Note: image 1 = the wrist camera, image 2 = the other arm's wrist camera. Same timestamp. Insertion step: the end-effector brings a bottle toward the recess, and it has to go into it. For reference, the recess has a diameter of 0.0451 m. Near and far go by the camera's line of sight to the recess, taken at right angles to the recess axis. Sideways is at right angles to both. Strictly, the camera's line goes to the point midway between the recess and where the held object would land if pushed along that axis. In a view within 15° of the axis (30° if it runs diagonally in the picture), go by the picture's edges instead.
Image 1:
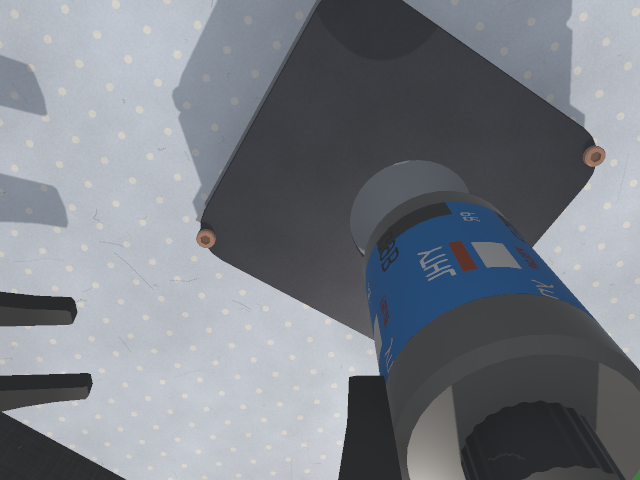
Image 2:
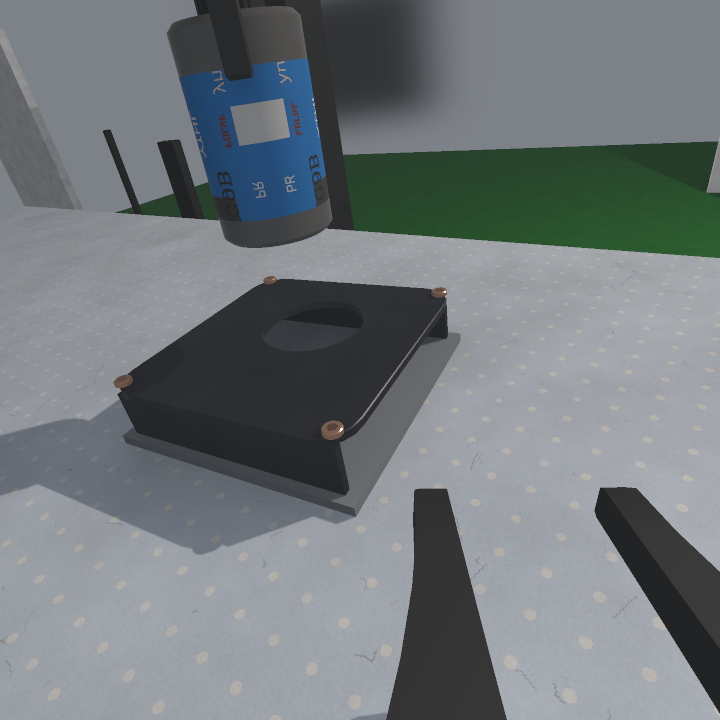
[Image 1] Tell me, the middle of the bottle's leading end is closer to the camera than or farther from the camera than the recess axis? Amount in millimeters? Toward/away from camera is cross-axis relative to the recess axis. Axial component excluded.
closer, 5 mm

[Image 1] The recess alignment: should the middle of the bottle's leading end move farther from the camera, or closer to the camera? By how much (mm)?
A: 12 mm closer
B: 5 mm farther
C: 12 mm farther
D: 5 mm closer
B

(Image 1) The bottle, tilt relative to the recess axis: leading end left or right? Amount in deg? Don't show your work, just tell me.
0°

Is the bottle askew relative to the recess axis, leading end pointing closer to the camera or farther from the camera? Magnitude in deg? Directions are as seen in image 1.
closer, 1°

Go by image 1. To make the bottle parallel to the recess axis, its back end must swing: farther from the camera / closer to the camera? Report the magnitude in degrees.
closer, 1°

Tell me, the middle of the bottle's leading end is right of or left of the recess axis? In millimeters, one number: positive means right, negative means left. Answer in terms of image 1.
2

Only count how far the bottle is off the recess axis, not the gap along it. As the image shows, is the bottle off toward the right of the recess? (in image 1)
Yes
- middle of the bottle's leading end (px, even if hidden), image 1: (437, 260)
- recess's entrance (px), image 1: (412, 221)
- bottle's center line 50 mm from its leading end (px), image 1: (492, 377)
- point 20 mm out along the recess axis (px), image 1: (422, 243)
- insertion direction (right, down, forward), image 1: [0.00, -0.40, 0.92]
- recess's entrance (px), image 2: (313, 324)
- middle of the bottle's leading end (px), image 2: (279, 230)
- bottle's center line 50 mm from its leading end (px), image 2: (247, 83)
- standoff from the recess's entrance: 43 mm
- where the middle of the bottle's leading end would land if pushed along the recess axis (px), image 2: (301, 326)
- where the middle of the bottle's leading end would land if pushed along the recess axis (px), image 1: (412, 208)
